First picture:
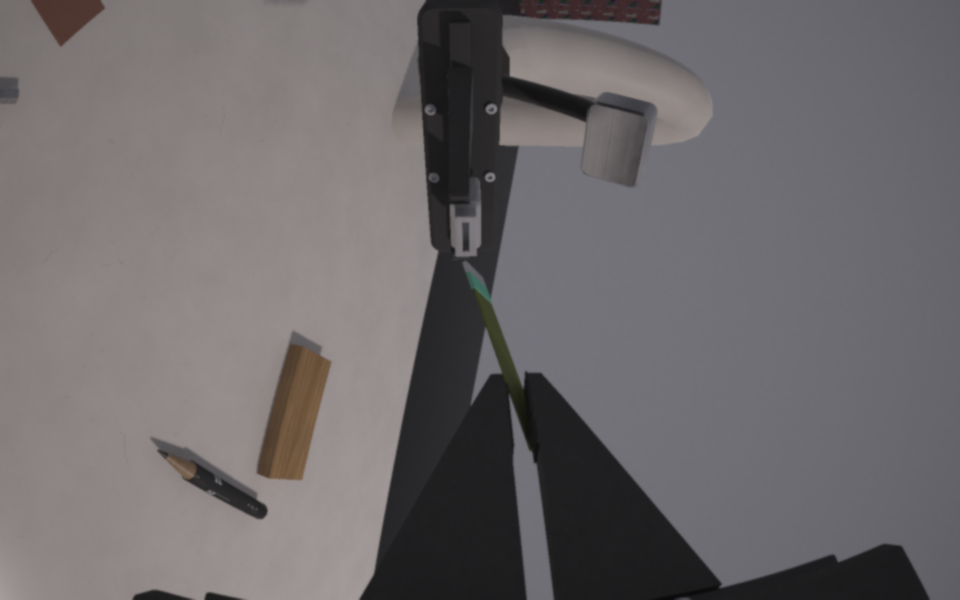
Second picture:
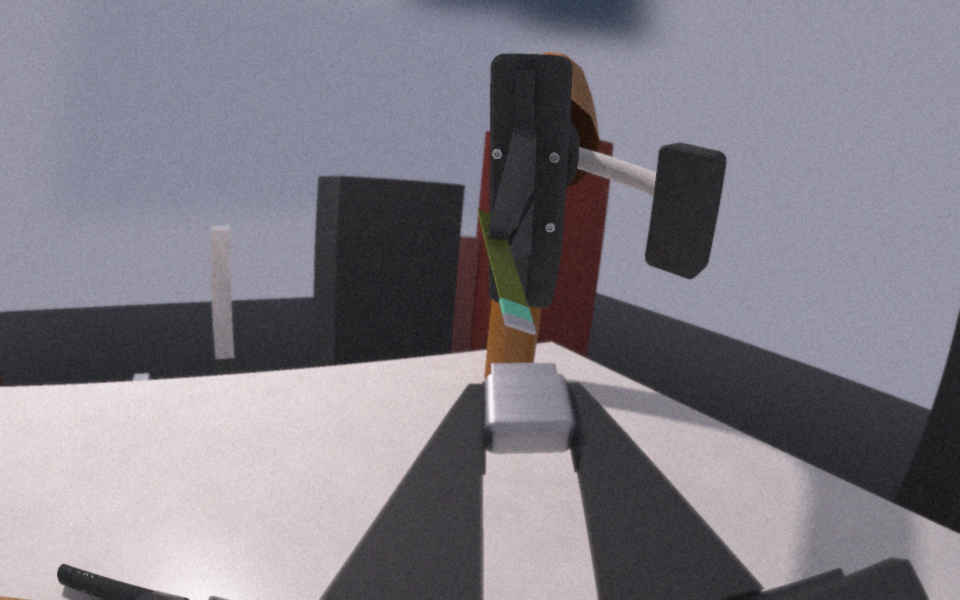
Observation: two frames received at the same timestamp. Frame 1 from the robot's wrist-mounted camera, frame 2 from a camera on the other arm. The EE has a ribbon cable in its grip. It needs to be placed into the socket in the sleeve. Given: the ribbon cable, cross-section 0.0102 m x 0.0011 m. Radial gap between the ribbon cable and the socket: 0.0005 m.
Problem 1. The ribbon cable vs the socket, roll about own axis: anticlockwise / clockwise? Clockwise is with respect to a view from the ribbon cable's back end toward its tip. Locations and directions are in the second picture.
Anticlockwise
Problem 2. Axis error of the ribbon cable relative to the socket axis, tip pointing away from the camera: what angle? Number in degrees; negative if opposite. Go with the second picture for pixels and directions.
16
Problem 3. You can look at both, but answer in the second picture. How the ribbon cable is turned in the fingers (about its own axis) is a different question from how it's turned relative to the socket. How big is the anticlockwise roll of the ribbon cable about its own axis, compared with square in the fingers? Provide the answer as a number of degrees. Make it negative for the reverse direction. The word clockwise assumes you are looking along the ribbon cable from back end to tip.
30
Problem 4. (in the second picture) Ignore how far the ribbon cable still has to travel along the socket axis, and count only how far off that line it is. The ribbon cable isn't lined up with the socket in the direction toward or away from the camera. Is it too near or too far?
Too near
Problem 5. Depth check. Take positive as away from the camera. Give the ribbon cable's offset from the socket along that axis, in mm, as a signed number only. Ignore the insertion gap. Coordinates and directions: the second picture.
-1.9
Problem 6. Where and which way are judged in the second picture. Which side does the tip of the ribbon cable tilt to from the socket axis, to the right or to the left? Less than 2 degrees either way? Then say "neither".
Right
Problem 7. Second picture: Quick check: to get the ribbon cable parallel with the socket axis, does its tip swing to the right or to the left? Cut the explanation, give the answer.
Left
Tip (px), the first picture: (472, 270)
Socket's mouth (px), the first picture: (465, 237)
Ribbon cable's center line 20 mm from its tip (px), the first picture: (492, 324)
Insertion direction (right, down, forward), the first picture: [-0.02, -0.69, 0.72]
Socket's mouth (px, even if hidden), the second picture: (522, 373)
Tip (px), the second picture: (521, 329)
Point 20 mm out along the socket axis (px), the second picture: (517, 329)
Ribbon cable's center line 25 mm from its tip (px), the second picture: (505, 271)
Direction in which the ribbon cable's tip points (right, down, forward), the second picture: [0.14, 0.69, -0.71]
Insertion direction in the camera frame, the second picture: [0.00, 0.50, -0.87]
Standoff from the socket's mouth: 17.3 mm
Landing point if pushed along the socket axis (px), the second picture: (526, 366)
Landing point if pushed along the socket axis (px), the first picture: (472, 235)
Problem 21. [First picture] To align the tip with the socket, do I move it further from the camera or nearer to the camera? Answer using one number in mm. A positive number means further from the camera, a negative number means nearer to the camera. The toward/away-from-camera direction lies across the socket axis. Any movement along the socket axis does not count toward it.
0.8
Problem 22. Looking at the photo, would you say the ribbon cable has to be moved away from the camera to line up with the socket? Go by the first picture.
Yes
